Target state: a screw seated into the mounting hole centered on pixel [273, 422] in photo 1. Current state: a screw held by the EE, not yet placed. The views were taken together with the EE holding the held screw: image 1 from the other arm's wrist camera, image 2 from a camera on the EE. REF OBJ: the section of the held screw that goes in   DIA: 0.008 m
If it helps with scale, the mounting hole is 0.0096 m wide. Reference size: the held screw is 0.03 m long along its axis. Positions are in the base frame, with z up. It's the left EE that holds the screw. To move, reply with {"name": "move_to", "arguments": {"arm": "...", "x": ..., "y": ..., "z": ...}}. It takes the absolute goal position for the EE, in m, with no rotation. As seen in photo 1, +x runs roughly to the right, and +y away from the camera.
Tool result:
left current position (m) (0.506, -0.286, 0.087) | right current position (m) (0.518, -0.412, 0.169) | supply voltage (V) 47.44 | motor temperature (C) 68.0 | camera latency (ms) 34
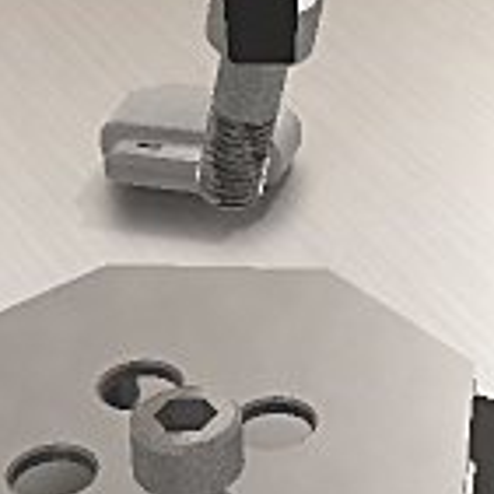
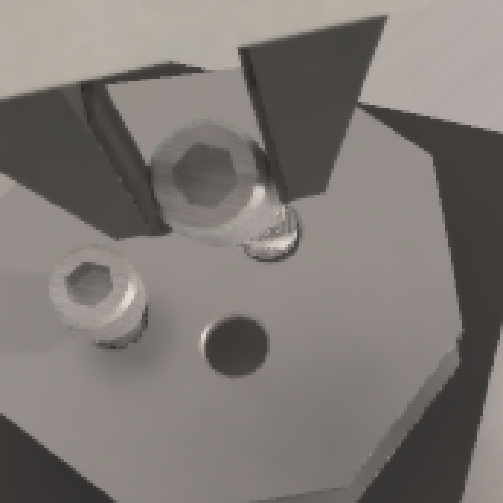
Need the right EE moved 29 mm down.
{"name": "move_to", "arguments": {"arm": "right", "x": 0.518, "y": -0.412, "z": 0.140}}

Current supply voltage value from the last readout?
47.44 V
